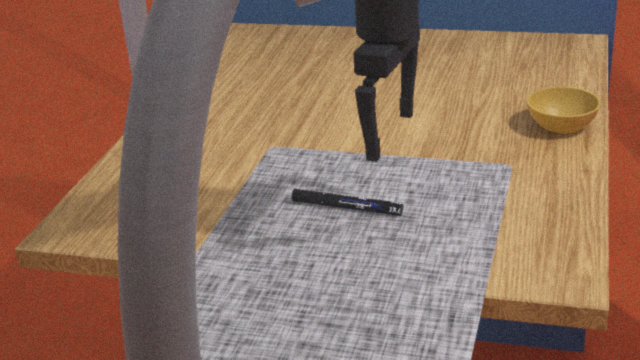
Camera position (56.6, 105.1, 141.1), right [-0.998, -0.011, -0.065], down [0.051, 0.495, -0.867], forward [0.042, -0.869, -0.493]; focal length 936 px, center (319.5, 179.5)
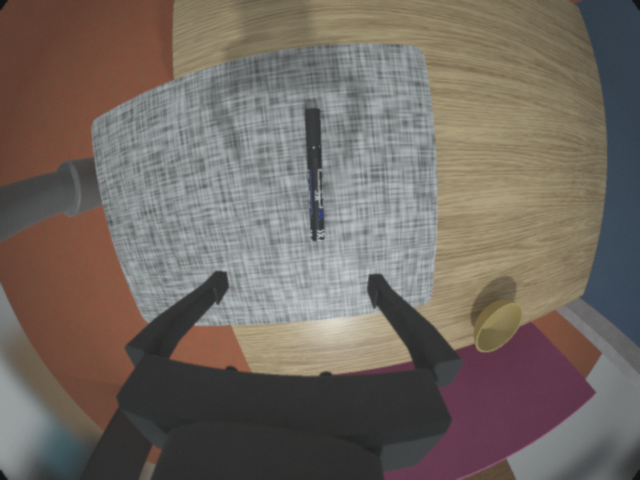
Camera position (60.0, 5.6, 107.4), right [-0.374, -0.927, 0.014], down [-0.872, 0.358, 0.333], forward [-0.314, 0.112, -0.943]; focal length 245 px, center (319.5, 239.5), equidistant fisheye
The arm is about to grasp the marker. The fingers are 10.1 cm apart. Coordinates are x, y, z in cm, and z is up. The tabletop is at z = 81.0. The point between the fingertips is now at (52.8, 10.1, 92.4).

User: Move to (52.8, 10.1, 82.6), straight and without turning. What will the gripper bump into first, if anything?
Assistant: Nothing
